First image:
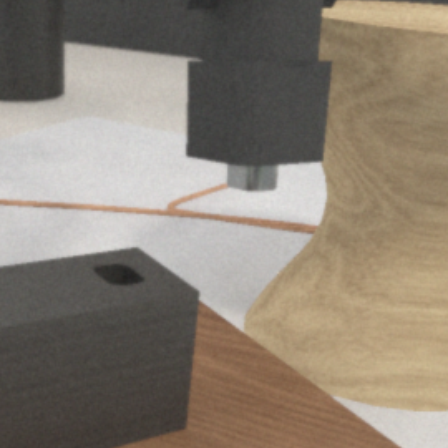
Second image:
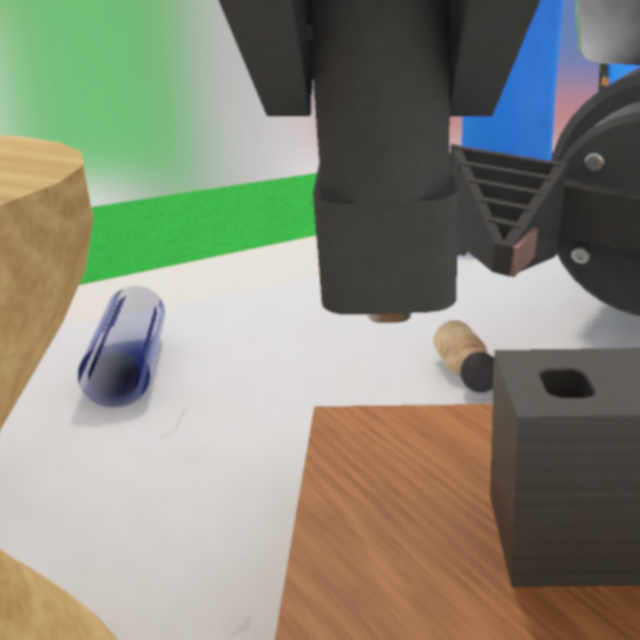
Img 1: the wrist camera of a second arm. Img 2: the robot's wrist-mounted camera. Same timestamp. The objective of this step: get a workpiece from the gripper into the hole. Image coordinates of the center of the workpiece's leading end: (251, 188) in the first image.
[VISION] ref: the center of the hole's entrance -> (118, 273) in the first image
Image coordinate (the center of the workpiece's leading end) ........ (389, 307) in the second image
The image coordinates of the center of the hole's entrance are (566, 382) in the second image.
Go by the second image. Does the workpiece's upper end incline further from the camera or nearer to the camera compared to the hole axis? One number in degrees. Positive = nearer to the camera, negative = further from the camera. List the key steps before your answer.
If it were straight, the workpiece would be seen about 69° from end-on
It's seen about 60° from end-on
Its upper end leans 69 - 60 = 9° nearer to the camera, so its tip points further from the camera
Answer: 9
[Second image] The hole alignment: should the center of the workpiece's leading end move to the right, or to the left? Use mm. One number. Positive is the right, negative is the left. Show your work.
Tip at (389, 307), hole at (566, 382)
Gap along the axis ≈ 12.4 mm
Pushed straight in, it lands at (390, 385)
Its miss has a component of 176.2 px to the left
Scale that way ≈ 6.66 px/mm
Offset = 176.2 / 6.66 = 26.5 mm
Answer: 26.5
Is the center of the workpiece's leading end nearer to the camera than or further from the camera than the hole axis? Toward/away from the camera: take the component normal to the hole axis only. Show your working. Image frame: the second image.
The second image: tip at (389, 307), hole at (566, 382)
The first image: tip at (251, 188), hole at (118, 273)
Let g be the gap along the axis, d the offset away from the second image's camera, and s the offset to the right in the second image
s ≈ -26.4 mm
In the second image it looks 8.1 mm out along the axis: 0.9 g + 0.43 d + 0.05 s = 8.1
In the first image it looks 16.3 mm out along the axis: 0.92 g - 0.36 d - 0.13 s = 16.3
Solving: g = 12.4 mm, d = -4.1 mm
Answer: Nearer
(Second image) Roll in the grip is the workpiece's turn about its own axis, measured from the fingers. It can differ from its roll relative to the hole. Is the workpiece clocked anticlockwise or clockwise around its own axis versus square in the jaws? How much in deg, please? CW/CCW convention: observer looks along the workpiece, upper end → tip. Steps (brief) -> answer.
Across its tip, its midline runs from (368, 308) to (410, 307)
Square in the fingers, that would run from (368, 308) to (410, 307)
So it's rolled about 0°
Answer: 0 degrees
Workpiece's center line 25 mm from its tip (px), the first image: (259, 34)
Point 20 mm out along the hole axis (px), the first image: (123, 156)
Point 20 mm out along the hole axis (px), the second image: (573, 255)
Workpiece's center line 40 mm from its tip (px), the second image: (379, 29)
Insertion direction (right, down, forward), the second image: [0.01, 0.96, 0.27]
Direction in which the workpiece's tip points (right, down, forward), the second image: [0.04, 0.91, 0.41]
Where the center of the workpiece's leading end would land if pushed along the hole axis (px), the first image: (242, 253)
